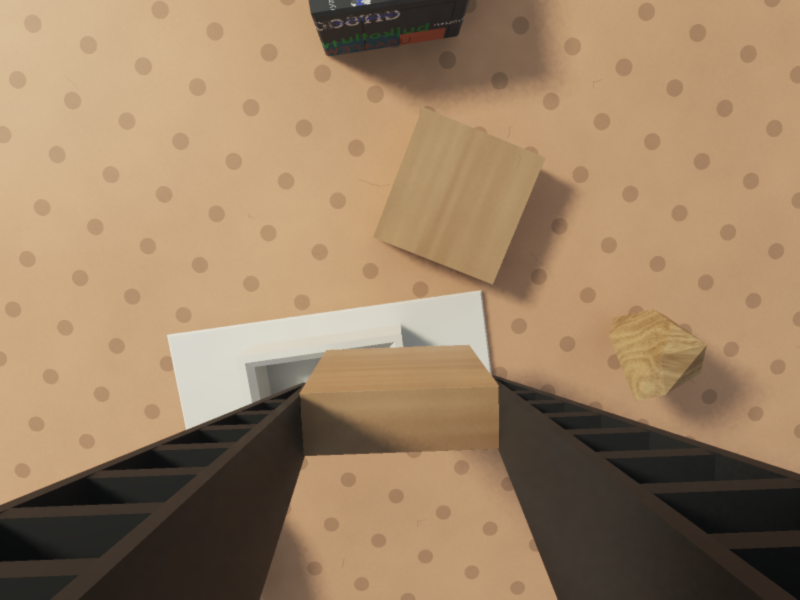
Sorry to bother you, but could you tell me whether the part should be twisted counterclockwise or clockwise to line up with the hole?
Counterclockwise

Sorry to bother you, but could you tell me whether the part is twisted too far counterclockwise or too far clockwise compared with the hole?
Clockwise

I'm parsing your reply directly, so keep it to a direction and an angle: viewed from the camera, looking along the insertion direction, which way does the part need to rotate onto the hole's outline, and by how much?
counterclockwise 6°

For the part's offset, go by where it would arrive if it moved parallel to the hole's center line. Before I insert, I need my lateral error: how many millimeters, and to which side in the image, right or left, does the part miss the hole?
20 mm, right

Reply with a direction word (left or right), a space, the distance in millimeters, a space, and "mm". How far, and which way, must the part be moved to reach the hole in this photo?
left 20 mm

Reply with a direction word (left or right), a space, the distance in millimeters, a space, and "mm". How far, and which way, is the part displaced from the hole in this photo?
right 20 mm

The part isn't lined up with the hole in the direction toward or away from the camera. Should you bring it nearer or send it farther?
Farther
